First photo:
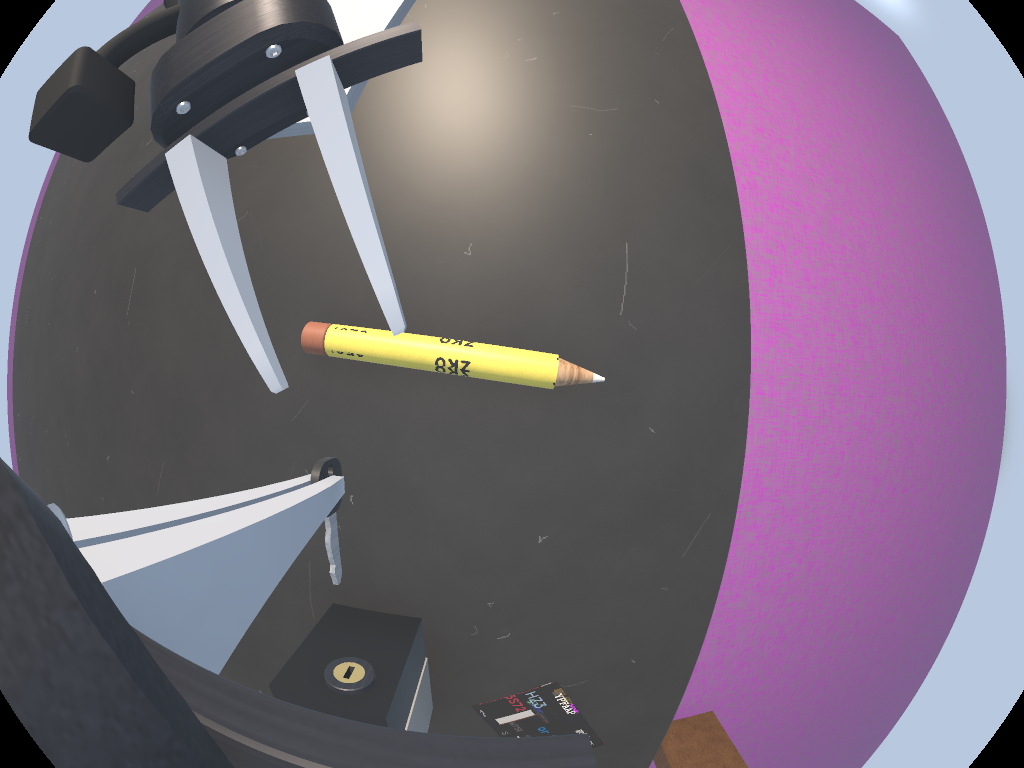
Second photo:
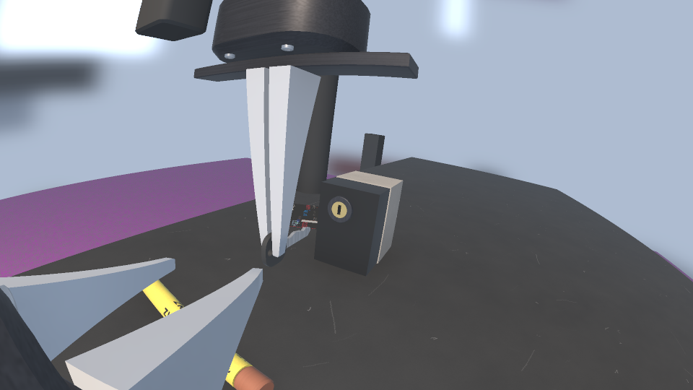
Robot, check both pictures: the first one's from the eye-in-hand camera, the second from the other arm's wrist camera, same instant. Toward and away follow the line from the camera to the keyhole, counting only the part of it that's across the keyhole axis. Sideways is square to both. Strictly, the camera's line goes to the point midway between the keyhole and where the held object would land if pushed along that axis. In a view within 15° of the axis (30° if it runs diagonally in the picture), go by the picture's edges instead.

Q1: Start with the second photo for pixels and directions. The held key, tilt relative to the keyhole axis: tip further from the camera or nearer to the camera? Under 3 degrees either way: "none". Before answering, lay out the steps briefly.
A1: Tip at (308, 228)
30 mm back along its center line: (281, 244)
If it were straight, that would be at (281, 243)
The difference has a component of 0.2 px further from the camera
At about 1.28 px/mm, that's 0.2 / 1.28 = 0.2 mm
Its back end leans asin(0.2 / 30) = 0° that way
Answer: none

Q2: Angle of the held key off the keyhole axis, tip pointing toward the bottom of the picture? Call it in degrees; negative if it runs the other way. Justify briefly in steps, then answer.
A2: Tip at (308, 228)
30 mm back along its center line: (281, 244)
If it were straight, that would be at (281, 243)
The difference has a component of 0.6 px toward the bottom of the picture
At about 1.76 px/mm, that's 0.6 / 1.76 = 0.3 mm
Its back end leans asin(0.3 / 30) = 1° that way, so its tip points toward the top of the picture
Answer: -1

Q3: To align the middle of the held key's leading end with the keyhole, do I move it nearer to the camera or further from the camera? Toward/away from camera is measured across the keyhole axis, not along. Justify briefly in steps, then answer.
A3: The second photo: tip at (308, 228), keyhole at (339, 209)
The first photo: tip at (336, 583), keyhole at (349, 672)
Let g be the gap along the axis, d the offset away from the second photo's camera, and s the offset downward in the second photo
s ≈ 1.5 mm
In the second photo it looks 23.4 mm out along the axis: 0.48 g + 0.87 d - 0.01 s = 23.4
In the first photo it looks 33.0 mm out along the axis: 0.72 g + 0.12 d + 0.68 s = 33.0
Solving: g = 44.0 mm, d = 2.7 mm
Answer: Nearer
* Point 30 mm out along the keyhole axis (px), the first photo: (337, 616)
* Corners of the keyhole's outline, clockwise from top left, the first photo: (349, 665), (355, 667), (348, 679), (342, 677)
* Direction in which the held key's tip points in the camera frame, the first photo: [-0.03, 1.00, -0.01]
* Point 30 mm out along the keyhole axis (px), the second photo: (320, 219)
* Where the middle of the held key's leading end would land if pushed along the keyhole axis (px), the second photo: (337, 212)
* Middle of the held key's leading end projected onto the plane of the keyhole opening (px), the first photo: (353, 668)
